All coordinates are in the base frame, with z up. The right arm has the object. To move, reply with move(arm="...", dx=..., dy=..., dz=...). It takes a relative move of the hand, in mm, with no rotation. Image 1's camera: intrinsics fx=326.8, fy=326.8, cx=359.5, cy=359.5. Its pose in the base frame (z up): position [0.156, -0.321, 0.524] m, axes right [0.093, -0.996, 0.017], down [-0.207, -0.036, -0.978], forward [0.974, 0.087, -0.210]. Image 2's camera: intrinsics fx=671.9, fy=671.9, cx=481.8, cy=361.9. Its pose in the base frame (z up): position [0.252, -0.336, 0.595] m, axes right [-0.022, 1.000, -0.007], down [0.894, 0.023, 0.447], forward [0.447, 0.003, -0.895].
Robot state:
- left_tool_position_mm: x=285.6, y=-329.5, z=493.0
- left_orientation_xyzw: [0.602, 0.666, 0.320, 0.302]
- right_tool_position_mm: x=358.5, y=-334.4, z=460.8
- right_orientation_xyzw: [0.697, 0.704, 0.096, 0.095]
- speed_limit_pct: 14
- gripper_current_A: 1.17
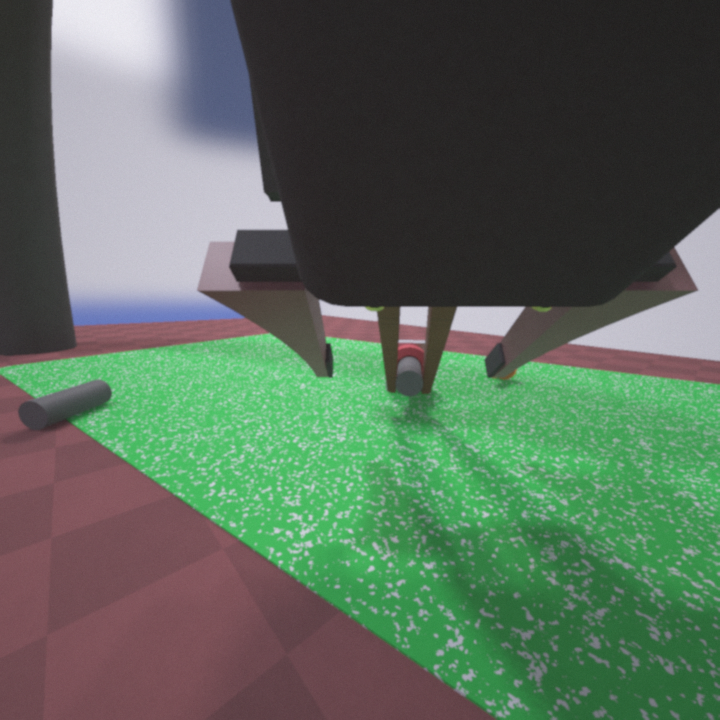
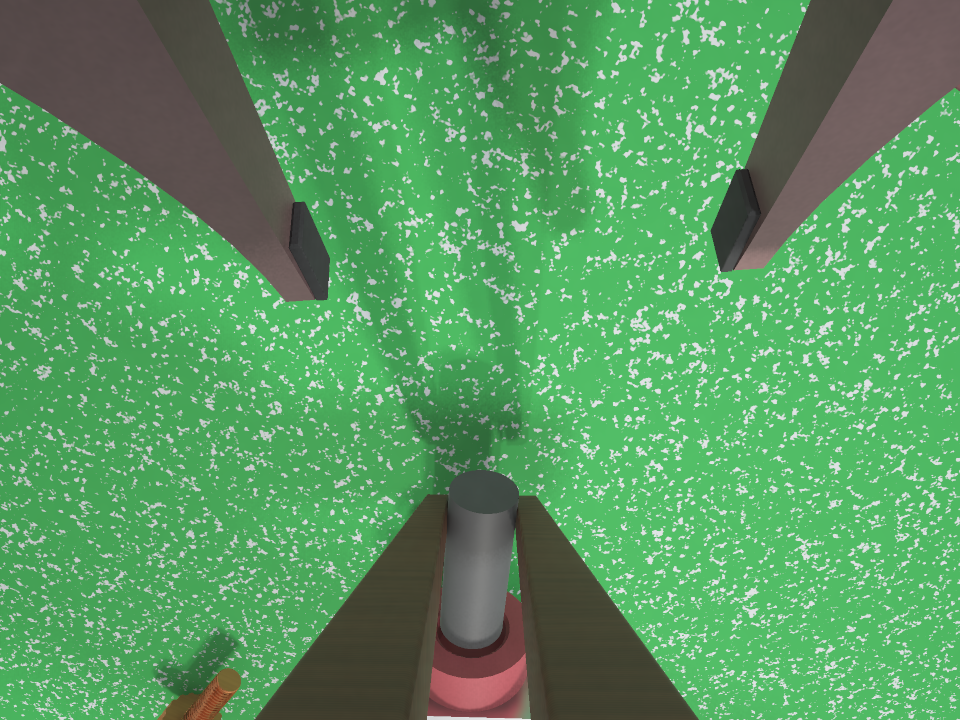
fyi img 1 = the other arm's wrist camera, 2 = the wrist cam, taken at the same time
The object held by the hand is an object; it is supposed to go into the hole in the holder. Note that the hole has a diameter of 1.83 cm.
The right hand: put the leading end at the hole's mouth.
move(arm="right", dx=2.3, dy=0.1, dz=-1.1)
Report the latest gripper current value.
1.17 A
